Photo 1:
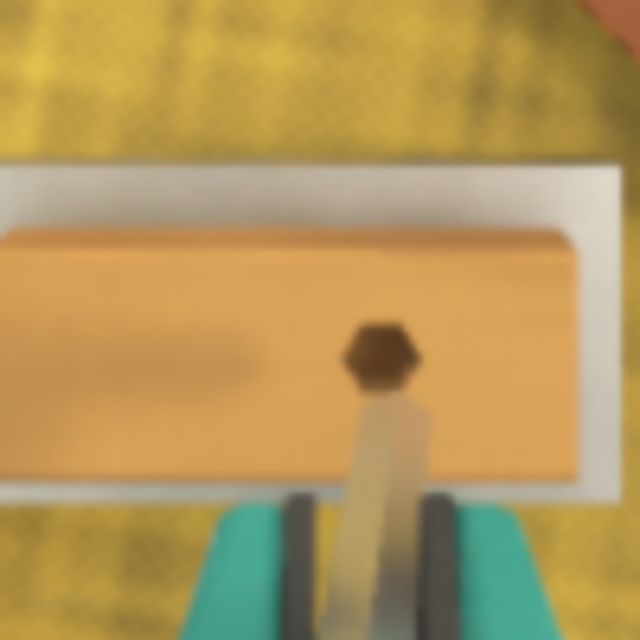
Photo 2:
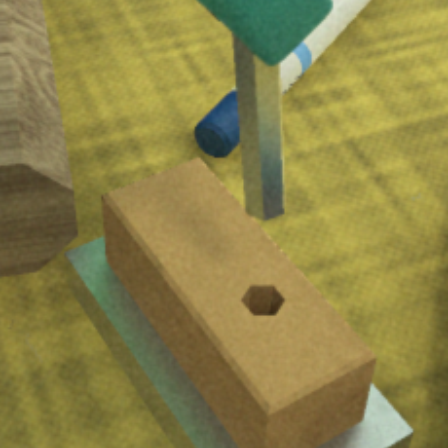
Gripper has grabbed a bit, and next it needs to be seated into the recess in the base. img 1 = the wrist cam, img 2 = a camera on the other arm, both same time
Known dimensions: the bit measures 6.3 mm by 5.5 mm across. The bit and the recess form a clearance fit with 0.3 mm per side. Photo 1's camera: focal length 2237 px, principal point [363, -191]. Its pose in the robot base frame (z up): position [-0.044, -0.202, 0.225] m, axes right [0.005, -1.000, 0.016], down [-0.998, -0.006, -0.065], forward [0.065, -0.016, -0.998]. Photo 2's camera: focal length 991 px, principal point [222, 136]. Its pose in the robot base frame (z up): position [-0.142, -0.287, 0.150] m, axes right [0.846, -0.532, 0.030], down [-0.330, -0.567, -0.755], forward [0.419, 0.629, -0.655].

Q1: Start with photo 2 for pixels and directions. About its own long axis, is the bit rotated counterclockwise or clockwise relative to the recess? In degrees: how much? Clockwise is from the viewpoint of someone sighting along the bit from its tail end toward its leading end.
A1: Counterclockwise, 21°
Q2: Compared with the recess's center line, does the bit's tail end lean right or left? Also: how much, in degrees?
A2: Left, 6°
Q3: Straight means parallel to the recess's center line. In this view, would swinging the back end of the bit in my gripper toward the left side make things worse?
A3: Yes
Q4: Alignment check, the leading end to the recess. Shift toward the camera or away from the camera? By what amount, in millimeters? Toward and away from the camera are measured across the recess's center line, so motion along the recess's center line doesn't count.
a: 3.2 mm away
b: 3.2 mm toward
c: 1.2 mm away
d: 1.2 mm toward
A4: c
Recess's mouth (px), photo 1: [381, 358]
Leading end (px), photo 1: [394, 427]
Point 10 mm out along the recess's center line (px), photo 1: [384, 380]
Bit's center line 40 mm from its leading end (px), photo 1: [368, 618]
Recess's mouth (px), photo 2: [263, 299]
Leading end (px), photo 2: [265, 207]
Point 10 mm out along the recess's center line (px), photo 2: [266, 257]
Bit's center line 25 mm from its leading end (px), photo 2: [257, 66]
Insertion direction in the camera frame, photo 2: [-0.03, 0.75, 0.66]
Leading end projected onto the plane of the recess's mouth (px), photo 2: [257, 305]
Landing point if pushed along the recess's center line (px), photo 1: [386, 374]
